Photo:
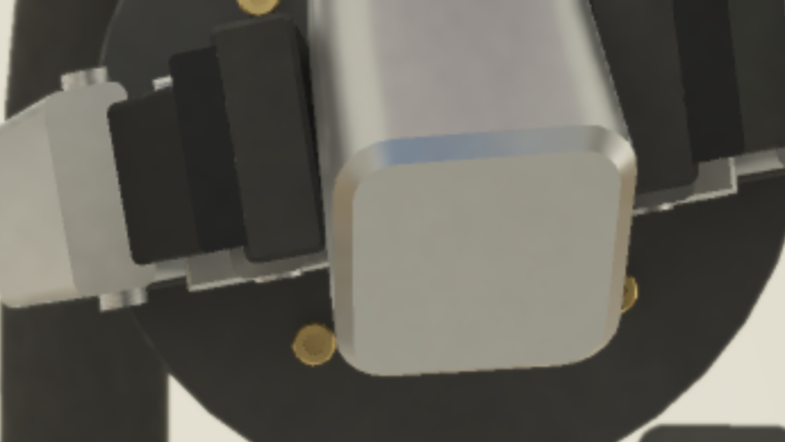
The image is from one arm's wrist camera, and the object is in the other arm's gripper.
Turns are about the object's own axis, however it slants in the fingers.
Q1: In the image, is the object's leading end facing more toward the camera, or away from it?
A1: Toward
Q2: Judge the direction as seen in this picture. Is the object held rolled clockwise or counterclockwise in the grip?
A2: Clockwise
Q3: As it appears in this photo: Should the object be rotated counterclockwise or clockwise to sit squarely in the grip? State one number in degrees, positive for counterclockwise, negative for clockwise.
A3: 8
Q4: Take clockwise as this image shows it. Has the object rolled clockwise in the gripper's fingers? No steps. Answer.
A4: Yes
